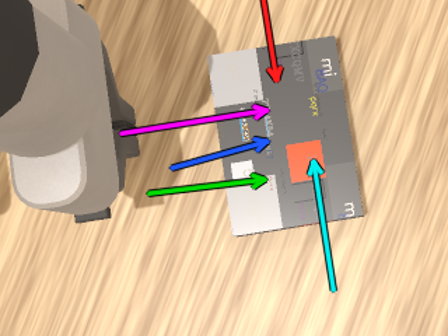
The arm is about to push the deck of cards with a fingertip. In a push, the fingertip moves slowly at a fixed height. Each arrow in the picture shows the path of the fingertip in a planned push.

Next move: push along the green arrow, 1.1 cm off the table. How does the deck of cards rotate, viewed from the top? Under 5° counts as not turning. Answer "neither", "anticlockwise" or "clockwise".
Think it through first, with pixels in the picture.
The push goes from [149, 193] to [264, 179].
In the picture, it goes mostly right.
The center of mass is at [286, 136].
The push's line passes below the center of mass.
Pushing right, below the center of mass, turns it counterclockwise.
Answer: anticlockwise
